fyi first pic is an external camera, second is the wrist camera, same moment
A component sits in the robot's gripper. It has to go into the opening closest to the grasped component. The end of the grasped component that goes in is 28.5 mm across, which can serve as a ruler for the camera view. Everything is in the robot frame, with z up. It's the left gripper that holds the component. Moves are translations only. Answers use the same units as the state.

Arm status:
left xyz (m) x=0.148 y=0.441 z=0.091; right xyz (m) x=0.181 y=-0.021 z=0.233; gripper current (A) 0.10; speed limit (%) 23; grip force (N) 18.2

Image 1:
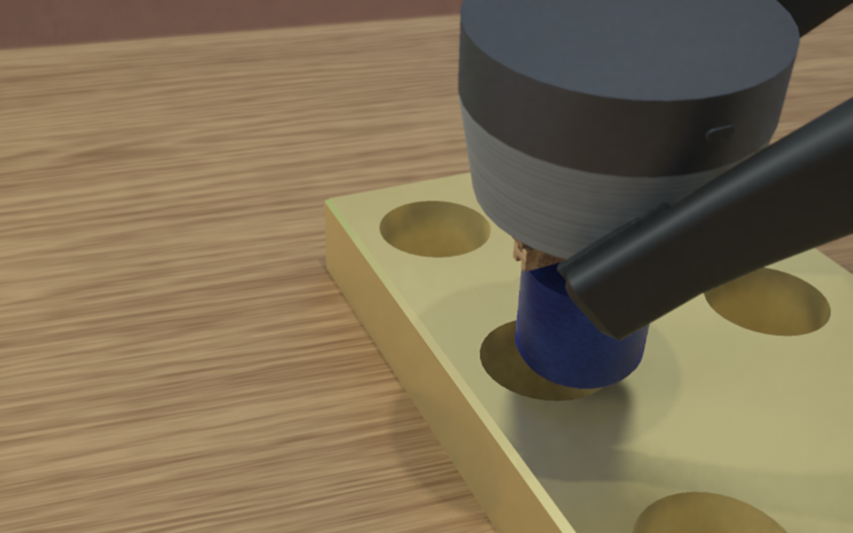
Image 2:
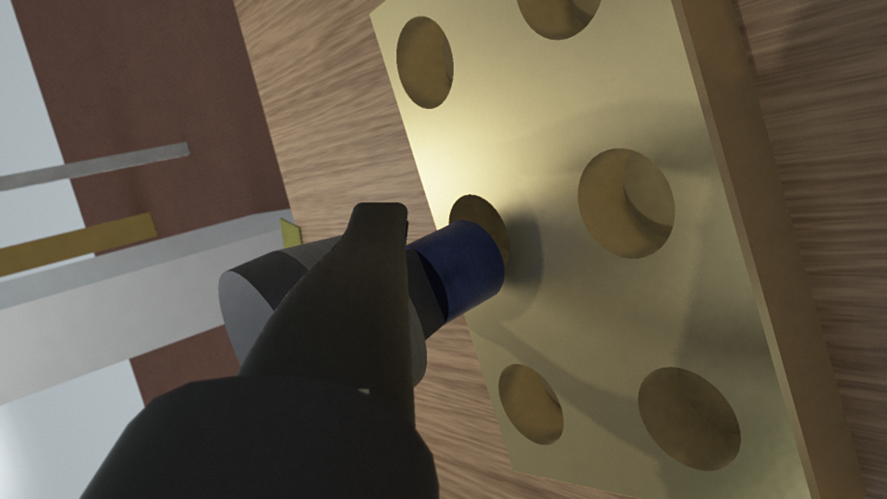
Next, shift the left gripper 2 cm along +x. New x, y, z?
x=0.168 y=0.441 z=0.091

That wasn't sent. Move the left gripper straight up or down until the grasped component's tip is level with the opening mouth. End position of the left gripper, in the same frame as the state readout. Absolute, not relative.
x=0.148 y=0.441 z=0.085
